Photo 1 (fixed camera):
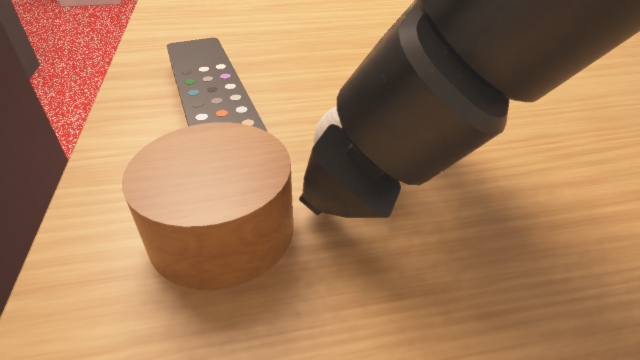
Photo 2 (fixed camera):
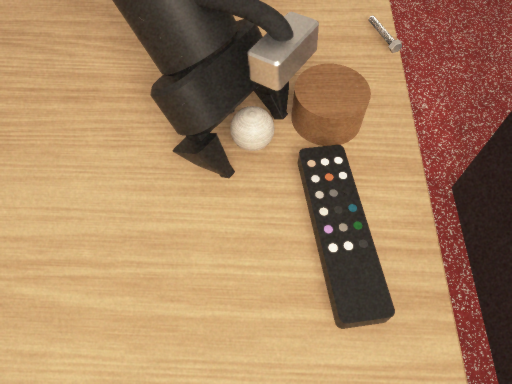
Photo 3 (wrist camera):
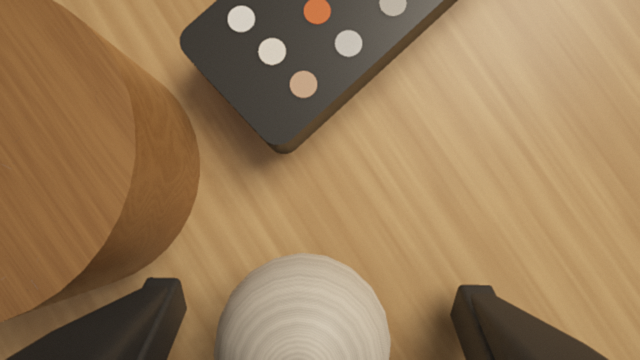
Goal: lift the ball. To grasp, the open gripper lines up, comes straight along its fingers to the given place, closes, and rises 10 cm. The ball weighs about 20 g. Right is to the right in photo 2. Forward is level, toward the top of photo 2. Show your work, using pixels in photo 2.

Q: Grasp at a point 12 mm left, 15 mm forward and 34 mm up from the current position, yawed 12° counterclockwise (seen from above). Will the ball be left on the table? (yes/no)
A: Open fingertips: (222, 137) and (259, 79)
Their height above the table: 40 mm
Way in: clear.
Between the pads: nothing. They close 3 mm short of it.
Answer: yes
